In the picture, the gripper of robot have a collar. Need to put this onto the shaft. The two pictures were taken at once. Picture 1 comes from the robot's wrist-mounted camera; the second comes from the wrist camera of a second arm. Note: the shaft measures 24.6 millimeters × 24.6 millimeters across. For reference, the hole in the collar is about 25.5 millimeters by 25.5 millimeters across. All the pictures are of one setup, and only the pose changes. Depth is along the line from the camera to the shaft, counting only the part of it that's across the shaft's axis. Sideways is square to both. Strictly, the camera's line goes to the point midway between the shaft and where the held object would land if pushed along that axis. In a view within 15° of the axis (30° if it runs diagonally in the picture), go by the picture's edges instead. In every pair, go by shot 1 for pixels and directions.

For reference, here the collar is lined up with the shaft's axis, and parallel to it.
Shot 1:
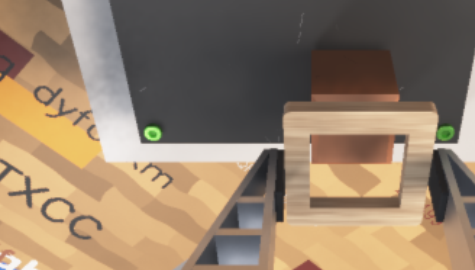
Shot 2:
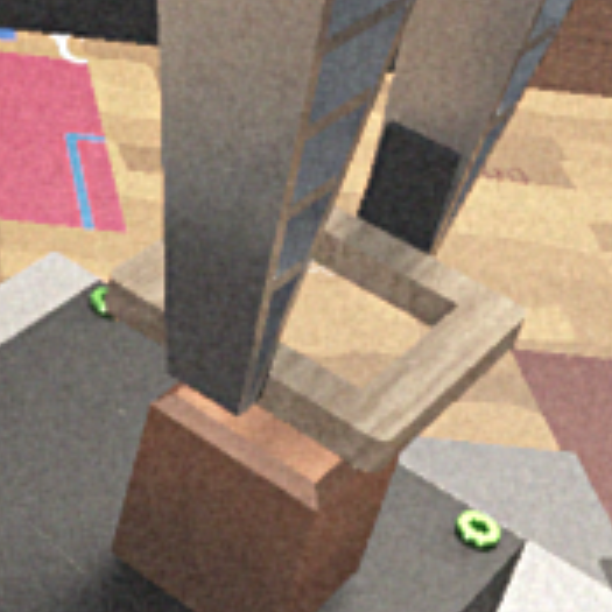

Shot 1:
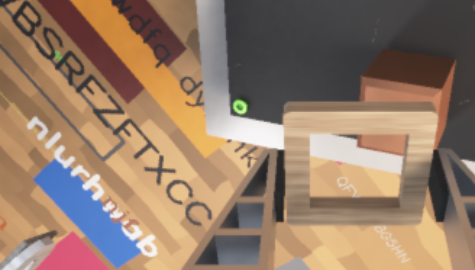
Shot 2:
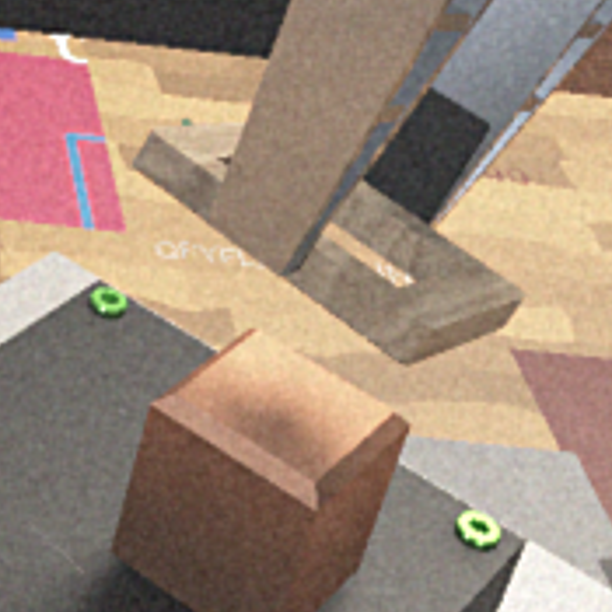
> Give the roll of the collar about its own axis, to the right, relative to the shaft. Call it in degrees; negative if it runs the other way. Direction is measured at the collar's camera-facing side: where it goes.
0

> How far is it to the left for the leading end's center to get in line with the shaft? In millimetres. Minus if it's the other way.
-4

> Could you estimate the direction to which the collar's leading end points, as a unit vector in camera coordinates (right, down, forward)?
[0.00, -0.64, 0.77]

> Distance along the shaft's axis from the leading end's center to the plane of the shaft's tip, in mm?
27 mm

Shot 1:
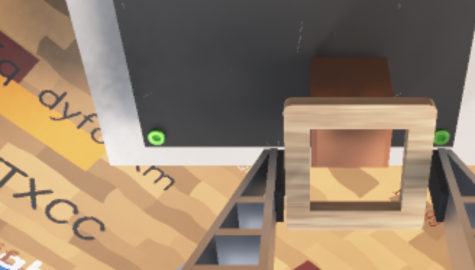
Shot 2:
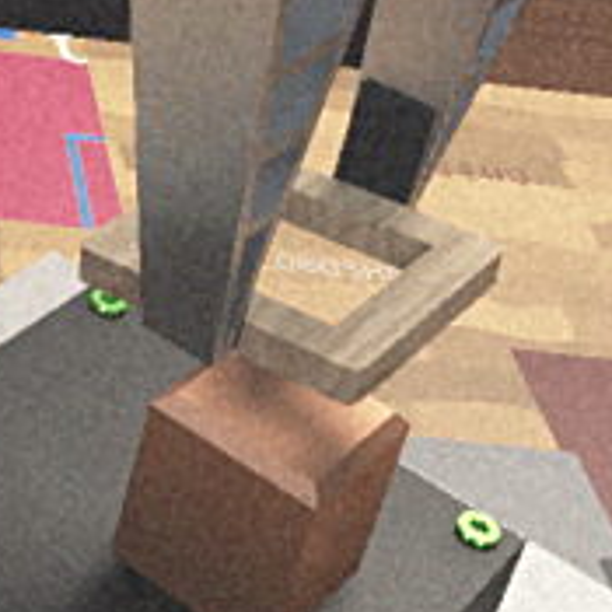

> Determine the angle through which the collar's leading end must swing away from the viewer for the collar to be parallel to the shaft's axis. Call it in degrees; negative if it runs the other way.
-8

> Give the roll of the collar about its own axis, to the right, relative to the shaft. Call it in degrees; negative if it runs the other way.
0

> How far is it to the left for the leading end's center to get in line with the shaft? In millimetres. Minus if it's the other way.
1

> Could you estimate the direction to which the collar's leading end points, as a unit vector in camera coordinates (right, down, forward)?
[0.00, -0.53, 0.85]

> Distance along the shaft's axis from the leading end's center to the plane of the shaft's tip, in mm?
17 mm

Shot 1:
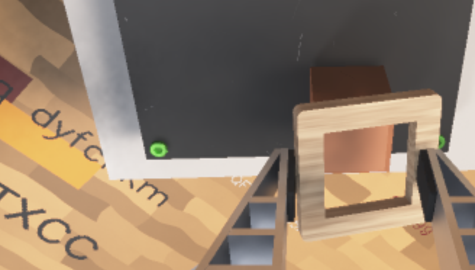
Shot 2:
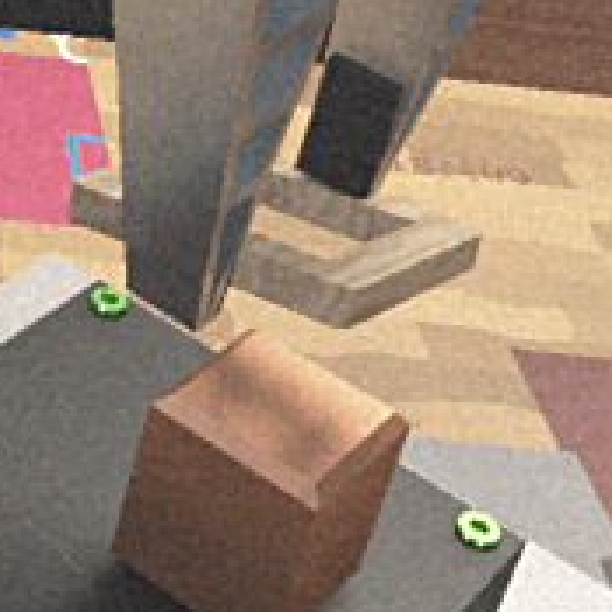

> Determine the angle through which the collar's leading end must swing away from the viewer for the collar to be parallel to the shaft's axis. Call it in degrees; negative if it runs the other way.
-7

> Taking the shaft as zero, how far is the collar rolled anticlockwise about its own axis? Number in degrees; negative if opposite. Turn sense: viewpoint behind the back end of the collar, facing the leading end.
0

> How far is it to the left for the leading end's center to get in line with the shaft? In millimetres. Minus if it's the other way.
2

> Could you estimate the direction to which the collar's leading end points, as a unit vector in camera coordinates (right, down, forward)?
[-0.25, -0.46, 0.85]

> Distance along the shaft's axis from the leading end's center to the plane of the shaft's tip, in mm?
21 mm

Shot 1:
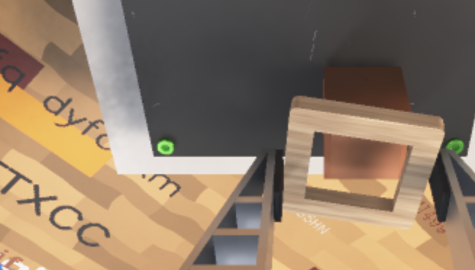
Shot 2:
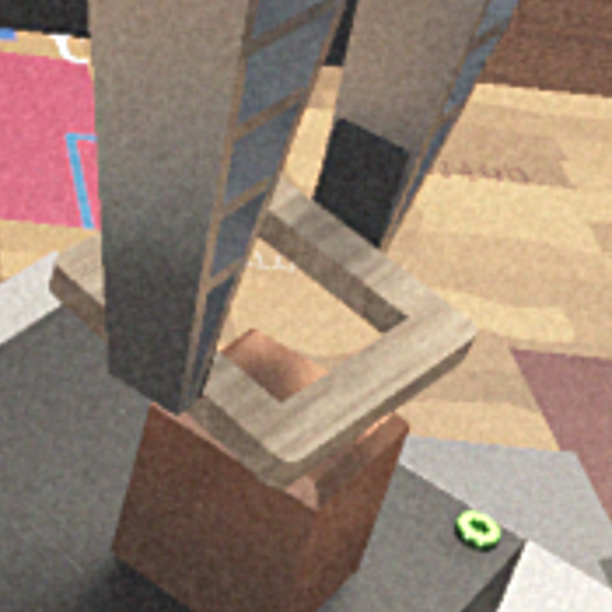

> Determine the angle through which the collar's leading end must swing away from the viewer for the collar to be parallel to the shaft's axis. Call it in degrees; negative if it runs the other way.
5

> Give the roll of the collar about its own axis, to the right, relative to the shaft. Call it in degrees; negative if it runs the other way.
6

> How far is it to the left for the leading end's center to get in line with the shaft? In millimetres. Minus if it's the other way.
-3

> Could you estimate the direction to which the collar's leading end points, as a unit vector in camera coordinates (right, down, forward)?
[0.10, -0.71, 0.70]

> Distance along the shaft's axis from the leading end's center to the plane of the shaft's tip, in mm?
12 mm
